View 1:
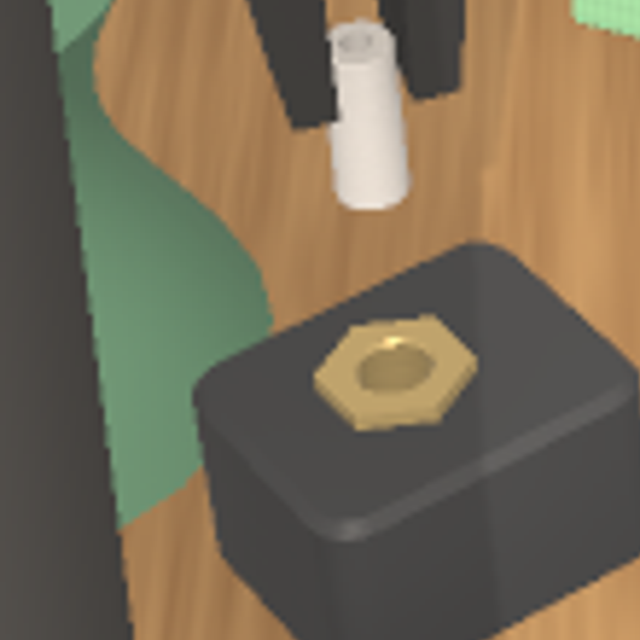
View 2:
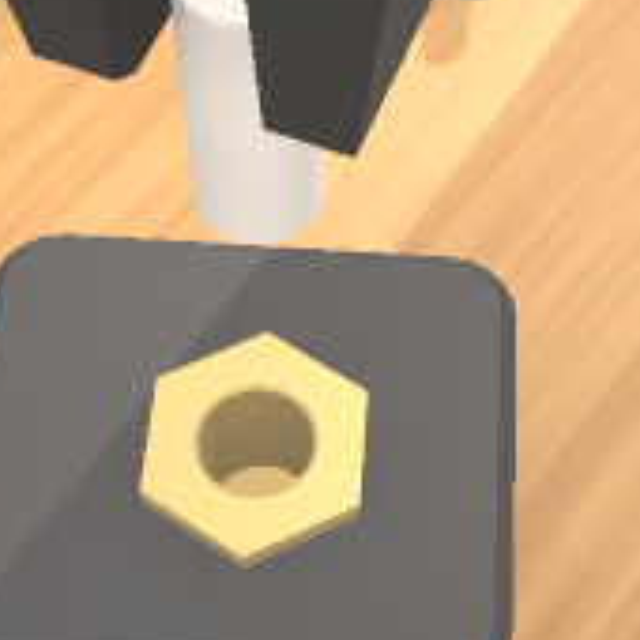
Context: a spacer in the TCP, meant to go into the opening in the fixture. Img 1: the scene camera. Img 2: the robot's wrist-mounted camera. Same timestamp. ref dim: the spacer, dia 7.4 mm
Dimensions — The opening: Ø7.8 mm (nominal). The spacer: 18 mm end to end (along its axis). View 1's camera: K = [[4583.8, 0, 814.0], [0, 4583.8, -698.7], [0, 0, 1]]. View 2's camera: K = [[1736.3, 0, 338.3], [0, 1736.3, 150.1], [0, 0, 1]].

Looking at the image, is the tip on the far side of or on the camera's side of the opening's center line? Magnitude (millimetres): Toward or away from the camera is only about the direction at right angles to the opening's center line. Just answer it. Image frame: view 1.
3.0 mm to the camera's side

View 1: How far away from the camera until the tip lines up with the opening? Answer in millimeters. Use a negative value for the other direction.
3.0

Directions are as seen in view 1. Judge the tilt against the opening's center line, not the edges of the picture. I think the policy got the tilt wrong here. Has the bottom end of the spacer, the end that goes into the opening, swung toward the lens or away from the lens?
away

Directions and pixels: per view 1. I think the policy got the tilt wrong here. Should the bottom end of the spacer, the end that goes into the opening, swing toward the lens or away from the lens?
toward

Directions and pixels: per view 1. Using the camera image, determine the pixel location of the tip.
(372, 186)

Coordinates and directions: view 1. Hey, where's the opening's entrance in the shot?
(394, 366)

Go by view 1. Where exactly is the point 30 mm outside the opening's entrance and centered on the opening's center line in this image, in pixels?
(359, 128)

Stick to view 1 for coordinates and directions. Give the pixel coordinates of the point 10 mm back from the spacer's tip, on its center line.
(363, 105)

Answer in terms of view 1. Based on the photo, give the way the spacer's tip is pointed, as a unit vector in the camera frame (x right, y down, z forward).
[0.05, 0.88, 0.47]

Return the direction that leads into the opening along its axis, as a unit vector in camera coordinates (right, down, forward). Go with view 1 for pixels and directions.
[0.08, 0.89, 0.45]

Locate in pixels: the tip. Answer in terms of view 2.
(259, 190)

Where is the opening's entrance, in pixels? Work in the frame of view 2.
(255, 440)

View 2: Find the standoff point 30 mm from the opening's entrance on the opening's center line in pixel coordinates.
(234, 181)

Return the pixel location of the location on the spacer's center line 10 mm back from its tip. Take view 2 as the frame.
(251, 73)

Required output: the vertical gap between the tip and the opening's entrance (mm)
25.0

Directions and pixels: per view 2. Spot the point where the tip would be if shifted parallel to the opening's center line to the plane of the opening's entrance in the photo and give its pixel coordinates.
(272, 401)

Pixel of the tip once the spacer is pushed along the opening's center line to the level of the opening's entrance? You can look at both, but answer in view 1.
(401, 384)

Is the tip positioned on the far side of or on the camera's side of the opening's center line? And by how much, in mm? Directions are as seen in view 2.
2.8 mm to the far side

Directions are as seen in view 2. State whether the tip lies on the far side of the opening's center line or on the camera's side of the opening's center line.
Far side

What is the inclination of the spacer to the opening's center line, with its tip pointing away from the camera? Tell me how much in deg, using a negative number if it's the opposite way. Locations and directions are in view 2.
-2
